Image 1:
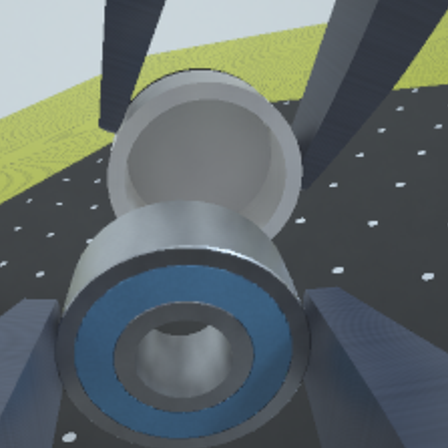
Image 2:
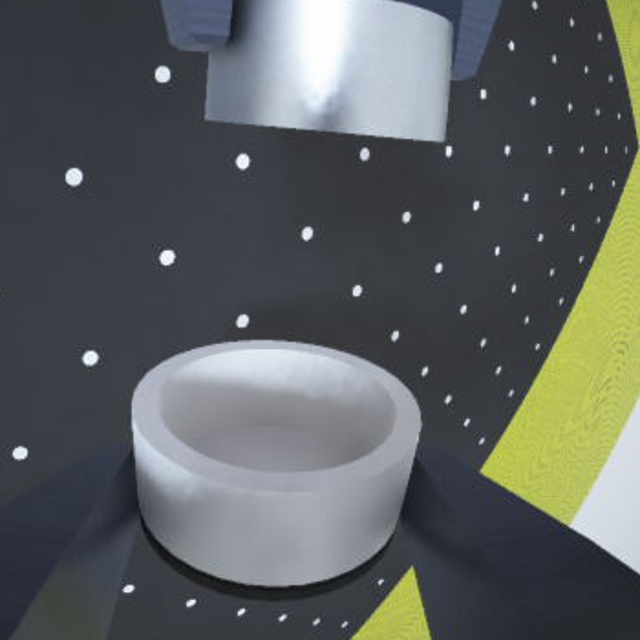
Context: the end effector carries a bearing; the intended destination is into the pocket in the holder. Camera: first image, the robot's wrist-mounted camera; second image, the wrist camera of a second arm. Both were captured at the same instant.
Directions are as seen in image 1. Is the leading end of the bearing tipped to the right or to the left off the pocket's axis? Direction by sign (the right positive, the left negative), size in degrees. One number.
1
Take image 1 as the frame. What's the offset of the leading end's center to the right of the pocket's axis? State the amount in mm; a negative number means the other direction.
-11.7
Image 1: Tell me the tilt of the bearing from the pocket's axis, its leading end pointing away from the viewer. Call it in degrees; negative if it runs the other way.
1
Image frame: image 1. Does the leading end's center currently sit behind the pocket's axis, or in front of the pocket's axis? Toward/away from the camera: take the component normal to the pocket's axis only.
Behind
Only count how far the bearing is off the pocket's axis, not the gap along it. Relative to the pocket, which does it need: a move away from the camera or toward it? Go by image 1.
toward
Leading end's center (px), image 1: x=180, y=301
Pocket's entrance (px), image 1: x=206, y=179
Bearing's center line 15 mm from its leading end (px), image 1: x=182, y=340
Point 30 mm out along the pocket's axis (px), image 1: x=218, y=220
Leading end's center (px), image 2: x=324, y=127
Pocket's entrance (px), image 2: x=277, y=399
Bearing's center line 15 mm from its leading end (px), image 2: x=330, y=50
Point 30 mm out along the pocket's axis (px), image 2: x=288, y=249
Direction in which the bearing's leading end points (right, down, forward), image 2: [-0.06, 0.96, 0.27]
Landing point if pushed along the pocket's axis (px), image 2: x=306, y=371
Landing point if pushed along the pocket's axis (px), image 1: x=170, y=211
